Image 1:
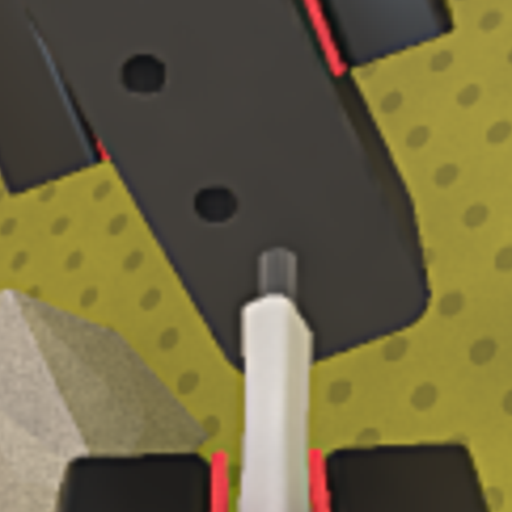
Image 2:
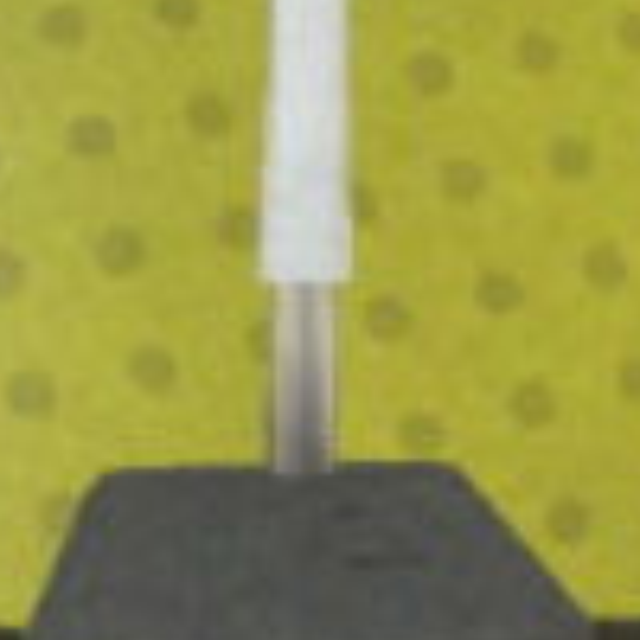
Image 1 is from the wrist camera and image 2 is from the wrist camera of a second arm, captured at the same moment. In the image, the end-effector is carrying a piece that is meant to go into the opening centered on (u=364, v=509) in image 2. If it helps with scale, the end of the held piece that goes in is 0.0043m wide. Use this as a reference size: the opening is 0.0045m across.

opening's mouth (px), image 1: [215, 206]
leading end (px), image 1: [278, 264]
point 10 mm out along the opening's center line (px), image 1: [214, 255]
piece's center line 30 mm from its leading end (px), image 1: [276, 444]
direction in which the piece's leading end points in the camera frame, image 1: [-0.02, -0.49, 0.87]
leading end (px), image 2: [301, 473]
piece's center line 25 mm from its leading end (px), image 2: [307, 62]
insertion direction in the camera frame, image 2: [0.02, 1.00, -0.05]
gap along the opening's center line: 1.1 mm
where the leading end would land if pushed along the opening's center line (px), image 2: [301, 491]
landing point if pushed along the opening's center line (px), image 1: [278, 258]
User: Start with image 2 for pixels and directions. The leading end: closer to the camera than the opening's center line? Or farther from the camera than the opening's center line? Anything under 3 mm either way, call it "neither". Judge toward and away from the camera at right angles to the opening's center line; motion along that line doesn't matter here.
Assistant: farther
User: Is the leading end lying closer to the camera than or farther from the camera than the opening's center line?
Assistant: farther
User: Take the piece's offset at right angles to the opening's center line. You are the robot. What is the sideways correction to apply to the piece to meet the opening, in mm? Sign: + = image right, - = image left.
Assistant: +3.7 mm
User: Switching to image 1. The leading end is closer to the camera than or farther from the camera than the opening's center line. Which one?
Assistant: farther
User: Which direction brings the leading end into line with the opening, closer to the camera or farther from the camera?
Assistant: closer
